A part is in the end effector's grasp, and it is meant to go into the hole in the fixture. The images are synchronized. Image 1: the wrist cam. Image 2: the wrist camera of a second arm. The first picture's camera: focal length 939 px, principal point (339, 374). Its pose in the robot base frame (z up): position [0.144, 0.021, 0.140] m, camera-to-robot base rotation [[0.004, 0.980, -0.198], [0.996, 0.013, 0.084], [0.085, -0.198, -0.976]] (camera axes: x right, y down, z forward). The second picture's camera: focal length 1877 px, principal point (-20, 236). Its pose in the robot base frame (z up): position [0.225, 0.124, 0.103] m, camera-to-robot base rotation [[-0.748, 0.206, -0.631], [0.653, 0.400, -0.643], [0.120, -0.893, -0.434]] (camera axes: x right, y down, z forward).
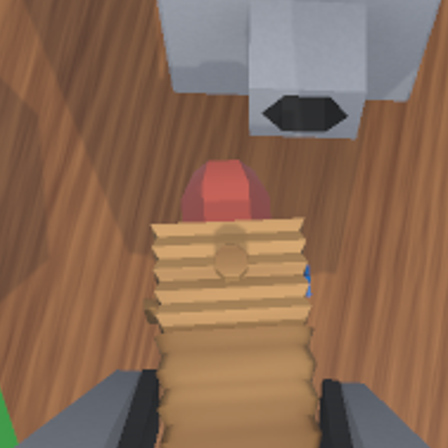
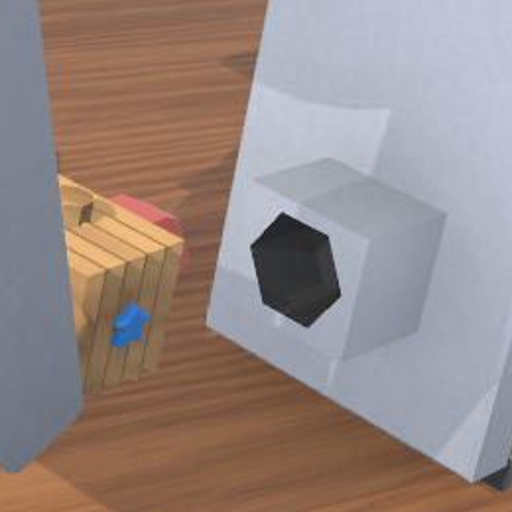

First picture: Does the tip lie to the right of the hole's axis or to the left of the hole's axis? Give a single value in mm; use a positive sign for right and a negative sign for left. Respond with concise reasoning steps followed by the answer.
Tip at (223, 171), hole at (305, 114)
Gap along the axis ≈ 8.6 mm
Pushed straight in, it lands at (225, 110)
Its miss has a component of 80.2 px left
Scale that way ≈ 7.47 px/mm
Offset = 80.2 / 7.47 = 10.7 mm
Answer: -10.7

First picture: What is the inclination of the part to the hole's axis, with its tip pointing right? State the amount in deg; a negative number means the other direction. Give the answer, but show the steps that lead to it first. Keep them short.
Tip at (223, 171)
30 mm back along its center line: (238, 395)
If it were straight, that would be at (218, 396)
The difference has a component of 19.8 px right
At about 8.01 px/mm, that's 19.8 / 8.01 = 2.5 mm
Its rear end leans asin(2.5 / 30) = 5° that way, so its tip points left
Answer: -5
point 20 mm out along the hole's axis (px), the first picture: (304, 257)
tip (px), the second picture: (157, 242)
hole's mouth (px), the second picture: (294, 270)
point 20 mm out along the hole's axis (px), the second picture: (155, 317)
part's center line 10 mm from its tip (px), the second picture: (92, 266)
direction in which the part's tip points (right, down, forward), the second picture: [0.69, -0.24, 0.68]
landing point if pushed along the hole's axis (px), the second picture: (215, 224)
